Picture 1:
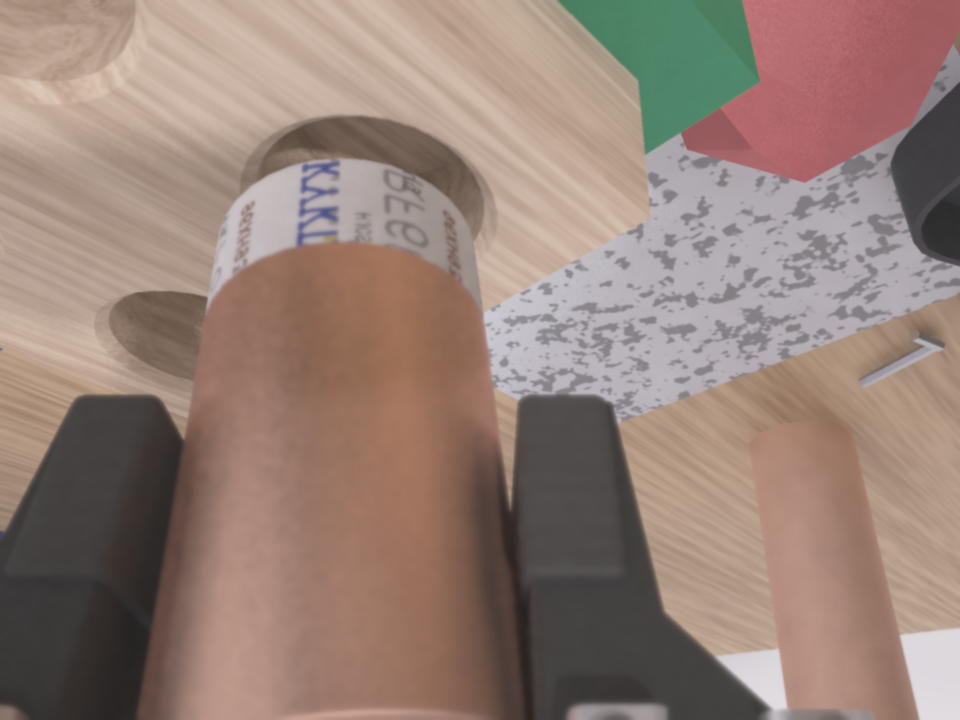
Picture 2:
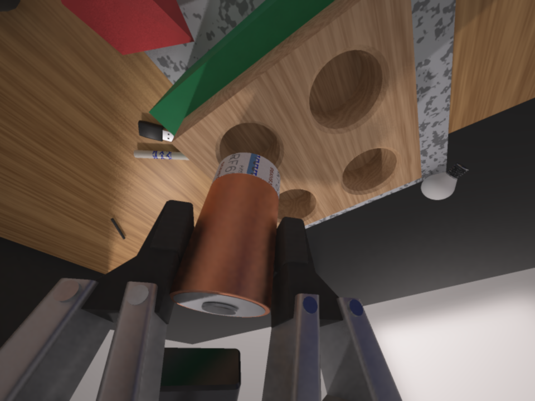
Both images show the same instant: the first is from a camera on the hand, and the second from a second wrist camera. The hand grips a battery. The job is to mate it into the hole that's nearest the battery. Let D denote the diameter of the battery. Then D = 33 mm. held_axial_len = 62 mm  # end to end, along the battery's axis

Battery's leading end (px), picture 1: (349, 261)
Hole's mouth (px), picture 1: (370, 216)
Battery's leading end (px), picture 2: (249, 178)
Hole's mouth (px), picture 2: (250, 154)
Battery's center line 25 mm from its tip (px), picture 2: (240, 216)
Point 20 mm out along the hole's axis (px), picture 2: (250, 176)
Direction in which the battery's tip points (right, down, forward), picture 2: [0.10, -0.76, 0.64]
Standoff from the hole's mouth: 13.6 mm
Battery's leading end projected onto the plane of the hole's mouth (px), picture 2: (248, 163)
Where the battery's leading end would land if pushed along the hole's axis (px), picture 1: (362, 186)
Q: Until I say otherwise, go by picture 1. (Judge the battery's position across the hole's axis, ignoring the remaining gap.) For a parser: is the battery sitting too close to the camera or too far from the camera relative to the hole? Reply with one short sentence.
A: It is too close to the camera.
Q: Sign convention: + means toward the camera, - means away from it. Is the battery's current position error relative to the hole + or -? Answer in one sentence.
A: The error is +.
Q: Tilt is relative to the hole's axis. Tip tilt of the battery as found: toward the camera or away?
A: As found, the tip is tilted 9° away from the camera.
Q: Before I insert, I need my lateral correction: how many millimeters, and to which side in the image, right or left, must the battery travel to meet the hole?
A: 1.8 mm, right
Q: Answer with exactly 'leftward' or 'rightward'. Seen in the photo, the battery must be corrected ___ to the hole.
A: rightward
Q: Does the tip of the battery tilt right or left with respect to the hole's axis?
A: Left
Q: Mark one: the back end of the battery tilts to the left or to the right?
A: right
